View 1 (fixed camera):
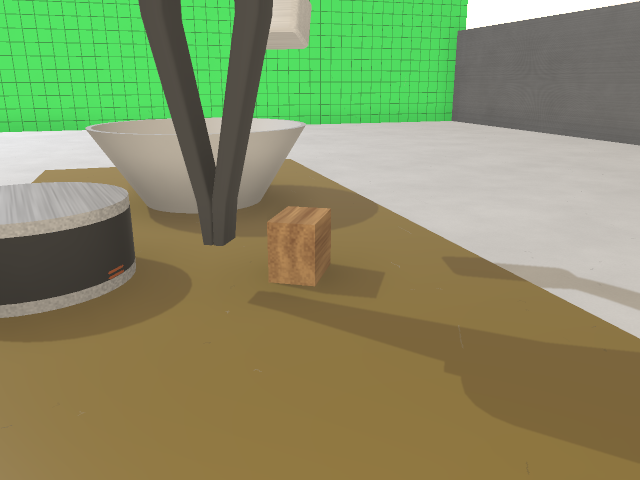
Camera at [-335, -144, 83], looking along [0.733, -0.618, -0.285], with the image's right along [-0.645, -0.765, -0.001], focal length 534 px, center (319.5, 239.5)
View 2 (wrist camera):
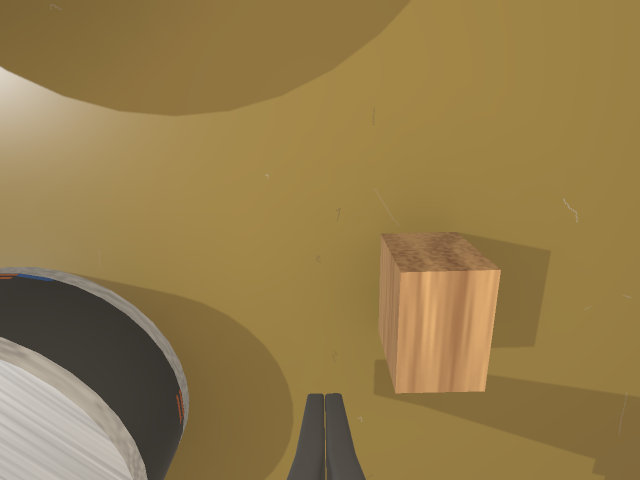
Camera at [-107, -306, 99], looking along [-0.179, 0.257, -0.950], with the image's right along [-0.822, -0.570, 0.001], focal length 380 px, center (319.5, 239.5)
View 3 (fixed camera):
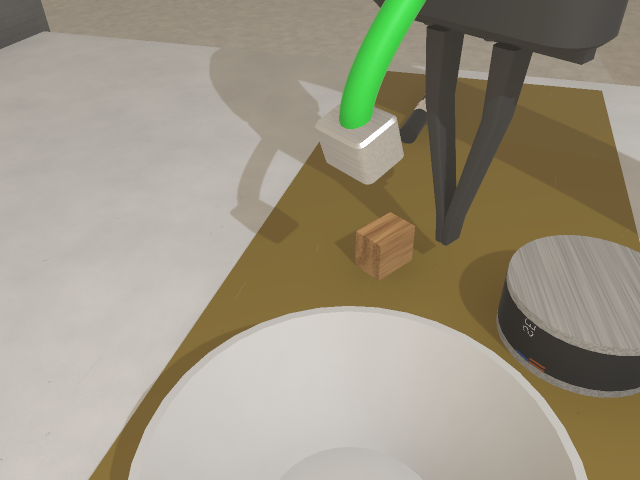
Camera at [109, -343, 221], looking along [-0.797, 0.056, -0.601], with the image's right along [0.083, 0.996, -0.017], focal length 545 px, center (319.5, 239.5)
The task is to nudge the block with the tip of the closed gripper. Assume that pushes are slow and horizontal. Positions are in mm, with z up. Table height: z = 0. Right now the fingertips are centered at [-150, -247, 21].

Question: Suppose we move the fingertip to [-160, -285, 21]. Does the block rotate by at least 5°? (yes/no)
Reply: yes
